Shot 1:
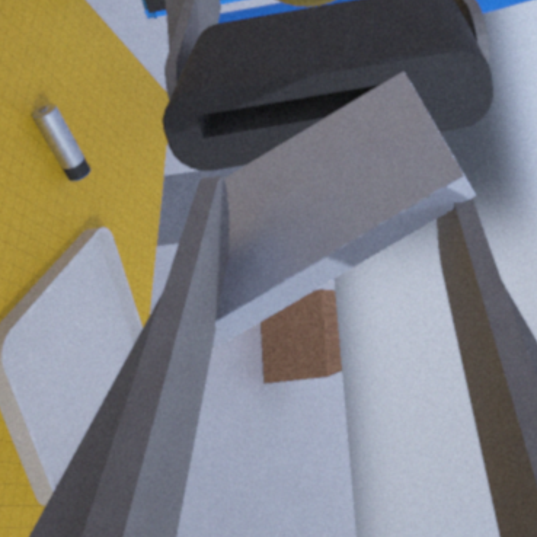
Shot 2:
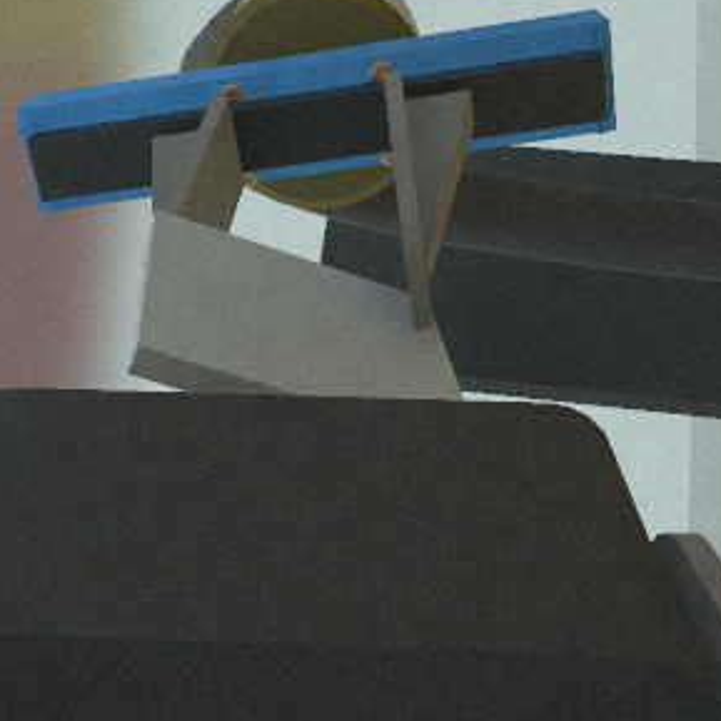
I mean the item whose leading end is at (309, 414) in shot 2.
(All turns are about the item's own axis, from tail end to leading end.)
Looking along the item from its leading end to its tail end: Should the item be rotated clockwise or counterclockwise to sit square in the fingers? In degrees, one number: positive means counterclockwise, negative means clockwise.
+30
